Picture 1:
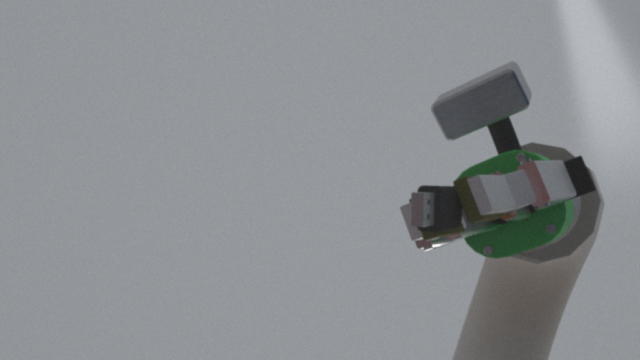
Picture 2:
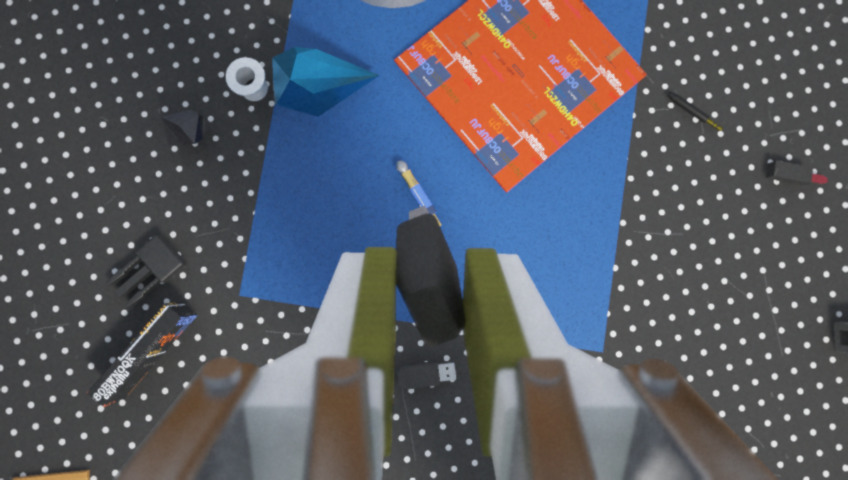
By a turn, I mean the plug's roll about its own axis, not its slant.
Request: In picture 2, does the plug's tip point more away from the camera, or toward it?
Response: away
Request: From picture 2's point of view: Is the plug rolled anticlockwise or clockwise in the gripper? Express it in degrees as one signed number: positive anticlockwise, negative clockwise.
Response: 23
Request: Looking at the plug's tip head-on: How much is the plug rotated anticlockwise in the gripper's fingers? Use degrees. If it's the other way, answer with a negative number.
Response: -23
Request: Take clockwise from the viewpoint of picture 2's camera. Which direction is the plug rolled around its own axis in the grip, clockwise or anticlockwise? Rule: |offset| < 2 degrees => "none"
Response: anticlockwise
